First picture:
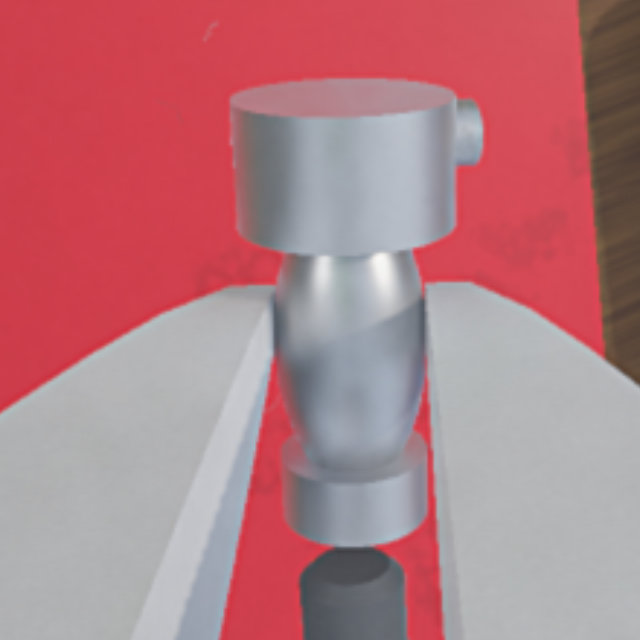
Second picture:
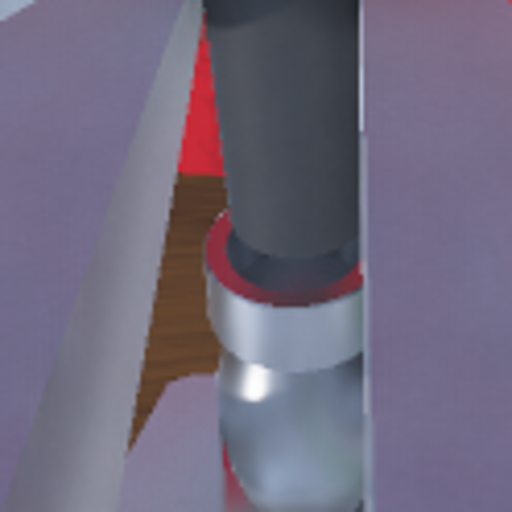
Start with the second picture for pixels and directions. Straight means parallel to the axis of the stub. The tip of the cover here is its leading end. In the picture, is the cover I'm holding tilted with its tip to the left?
No

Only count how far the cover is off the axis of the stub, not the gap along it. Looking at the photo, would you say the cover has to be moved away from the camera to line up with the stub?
No

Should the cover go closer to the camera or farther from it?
Closer

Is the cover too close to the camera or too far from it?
Too far

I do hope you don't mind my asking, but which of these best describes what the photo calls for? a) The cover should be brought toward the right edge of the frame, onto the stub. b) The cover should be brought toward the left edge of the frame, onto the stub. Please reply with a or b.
a

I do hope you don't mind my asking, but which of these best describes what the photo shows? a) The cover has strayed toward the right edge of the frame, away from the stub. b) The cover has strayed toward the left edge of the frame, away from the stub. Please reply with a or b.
b

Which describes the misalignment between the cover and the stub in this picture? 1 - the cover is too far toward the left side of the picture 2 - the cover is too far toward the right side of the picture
1
